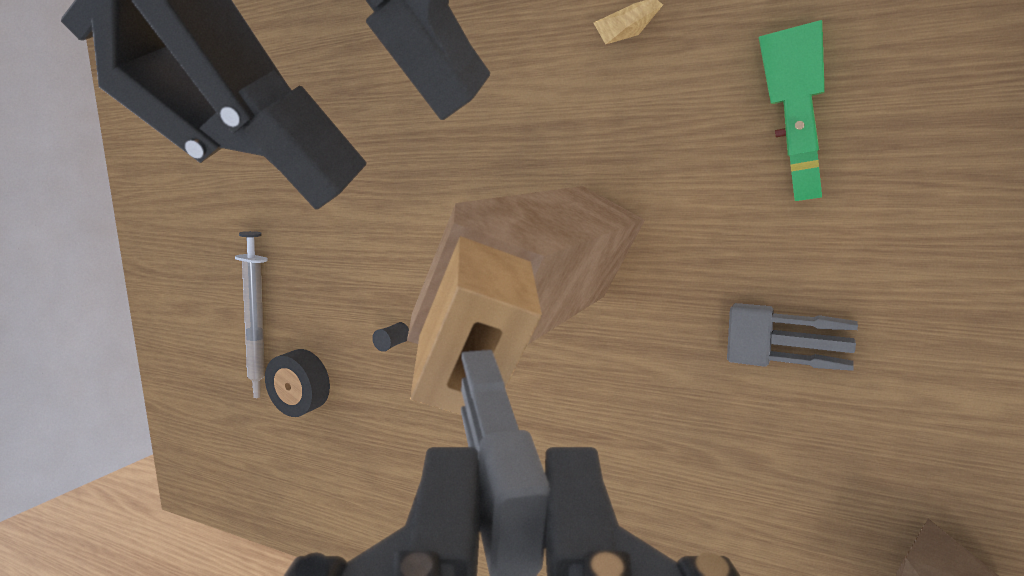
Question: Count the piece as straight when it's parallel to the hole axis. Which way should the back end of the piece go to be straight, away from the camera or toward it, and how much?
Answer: Toward the camera, 3 degrees.
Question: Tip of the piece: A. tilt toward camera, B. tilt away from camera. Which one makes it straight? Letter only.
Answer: B
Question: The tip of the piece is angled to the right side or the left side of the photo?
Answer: It is angled to the left side.
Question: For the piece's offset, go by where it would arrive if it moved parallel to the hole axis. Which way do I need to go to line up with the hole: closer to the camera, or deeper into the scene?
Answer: Closer to the camera.
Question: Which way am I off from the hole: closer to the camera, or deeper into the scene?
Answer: Deeper into the scene.
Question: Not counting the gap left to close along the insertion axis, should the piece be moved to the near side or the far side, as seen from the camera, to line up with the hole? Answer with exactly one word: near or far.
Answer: near
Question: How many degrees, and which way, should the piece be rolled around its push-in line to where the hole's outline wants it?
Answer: 20° clockwise.
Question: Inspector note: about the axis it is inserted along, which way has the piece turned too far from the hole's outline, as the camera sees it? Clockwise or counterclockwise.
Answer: counterclockwise
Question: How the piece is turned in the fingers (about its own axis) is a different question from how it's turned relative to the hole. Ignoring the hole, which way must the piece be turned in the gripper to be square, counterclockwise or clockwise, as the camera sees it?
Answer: It must be turned counterclockwise in the gripper.
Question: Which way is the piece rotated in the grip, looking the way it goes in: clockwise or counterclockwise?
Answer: clockwise
